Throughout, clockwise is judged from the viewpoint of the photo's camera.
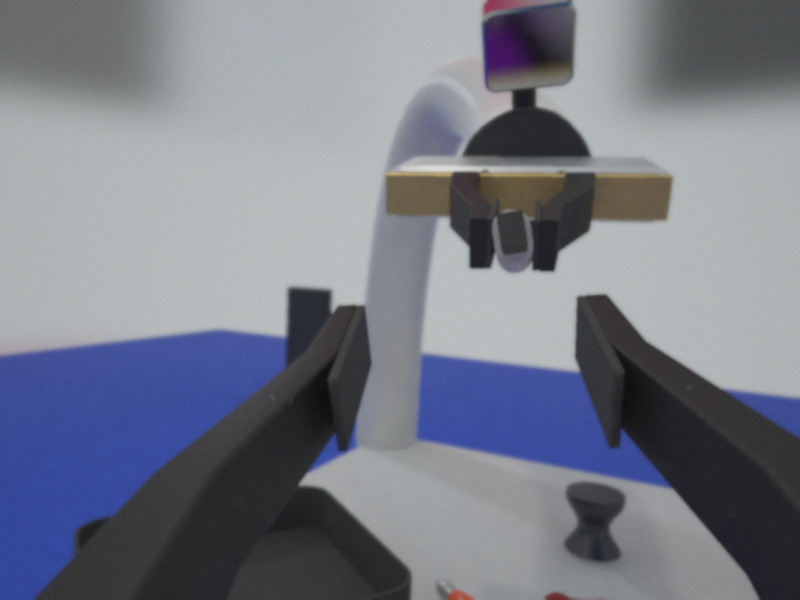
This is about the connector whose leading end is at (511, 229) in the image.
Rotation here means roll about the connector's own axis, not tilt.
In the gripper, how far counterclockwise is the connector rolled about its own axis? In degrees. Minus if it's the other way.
11.6
